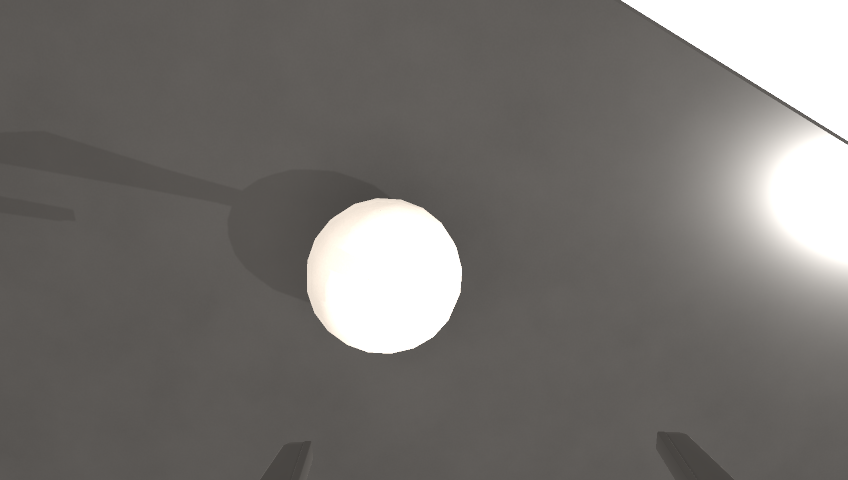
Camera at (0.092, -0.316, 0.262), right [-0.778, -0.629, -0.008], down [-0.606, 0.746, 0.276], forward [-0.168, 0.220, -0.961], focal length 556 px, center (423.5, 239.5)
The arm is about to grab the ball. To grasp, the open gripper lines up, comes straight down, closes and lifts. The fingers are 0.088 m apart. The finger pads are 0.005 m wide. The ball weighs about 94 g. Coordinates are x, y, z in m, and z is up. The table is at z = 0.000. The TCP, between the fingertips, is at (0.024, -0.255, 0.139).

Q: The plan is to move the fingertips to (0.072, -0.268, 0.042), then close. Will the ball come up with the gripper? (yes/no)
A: no

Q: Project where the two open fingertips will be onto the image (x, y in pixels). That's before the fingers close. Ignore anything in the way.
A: (284, 209) and (500, 202)

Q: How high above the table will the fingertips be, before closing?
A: 0.042 m

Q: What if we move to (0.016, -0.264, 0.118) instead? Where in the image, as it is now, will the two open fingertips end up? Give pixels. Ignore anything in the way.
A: (370, 397) and (672, 389)

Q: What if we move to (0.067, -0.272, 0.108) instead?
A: (248, 262) and (551, 252)
